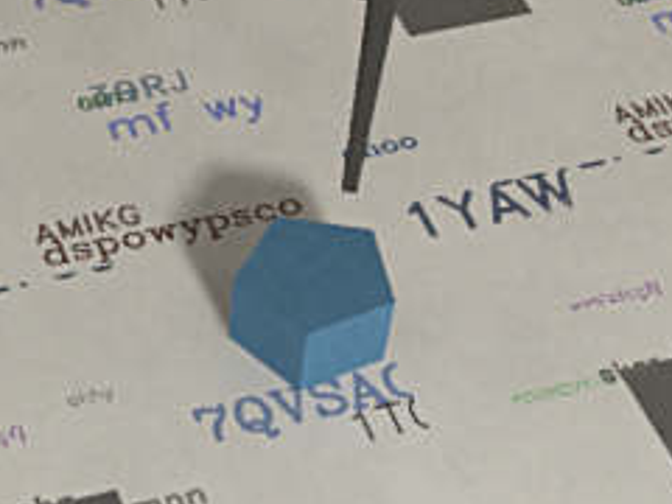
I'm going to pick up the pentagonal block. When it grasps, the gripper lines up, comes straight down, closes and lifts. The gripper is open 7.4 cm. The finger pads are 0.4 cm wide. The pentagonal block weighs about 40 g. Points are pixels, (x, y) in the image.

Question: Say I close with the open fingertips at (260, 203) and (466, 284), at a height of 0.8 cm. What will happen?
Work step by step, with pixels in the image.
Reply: Way in: clear.
Between the pads: nothing. They close 0.9 cm to the side of it.
Answer: The fingers miss it, and close on air.
